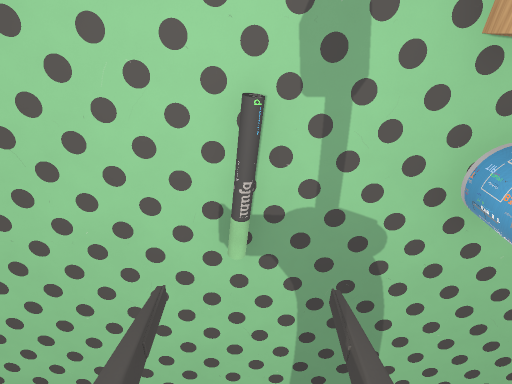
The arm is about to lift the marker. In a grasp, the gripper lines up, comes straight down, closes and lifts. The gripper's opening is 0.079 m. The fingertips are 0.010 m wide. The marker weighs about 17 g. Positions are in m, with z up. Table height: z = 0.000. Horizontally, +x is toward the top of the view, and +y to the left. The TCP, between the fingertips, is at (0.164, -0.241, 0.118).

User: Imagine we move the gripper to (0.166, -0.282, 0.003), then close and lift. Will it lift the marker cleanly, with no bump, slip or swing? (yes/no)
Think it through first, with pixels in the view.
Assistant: Open fingertips: (253, 182) and (349, 185)
Their height above the table: 0.003 m
Way in: a finger hits the marker at (249, 184).
Answer: no

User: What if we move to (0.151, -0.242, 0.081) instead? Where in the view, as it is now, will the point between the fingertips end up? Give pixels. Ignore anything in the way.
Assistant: (250, 262)

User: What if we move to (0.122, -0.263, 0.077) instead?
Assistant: (284, 291)

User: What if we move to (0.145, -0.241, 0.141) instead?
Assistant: (248, 364)
